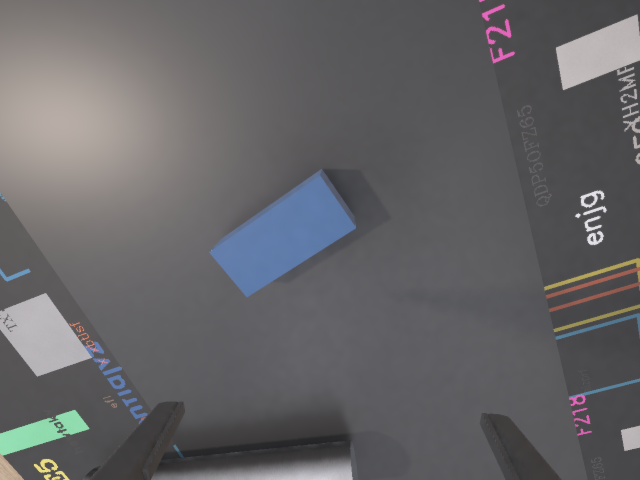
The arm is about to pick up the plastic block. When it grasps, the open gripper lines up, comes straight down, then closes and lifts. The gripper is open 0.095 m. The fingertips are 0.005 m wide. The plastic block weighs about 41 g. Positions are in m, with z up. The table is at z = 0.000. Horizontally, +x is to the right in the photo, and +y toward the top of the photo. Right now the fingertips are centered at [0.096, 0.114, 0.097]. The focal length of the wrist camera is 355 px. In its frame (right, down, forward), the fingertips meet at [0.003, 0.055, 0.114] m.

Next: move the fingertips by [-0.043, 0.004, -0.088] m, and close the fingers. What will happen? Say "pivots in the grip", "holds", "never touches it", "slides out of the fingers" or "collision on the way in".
slides out of the fingers

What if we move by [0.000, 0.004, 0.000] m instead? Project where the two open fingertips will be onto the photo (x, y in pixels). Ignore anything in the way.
[183, 397] and [481, 409]
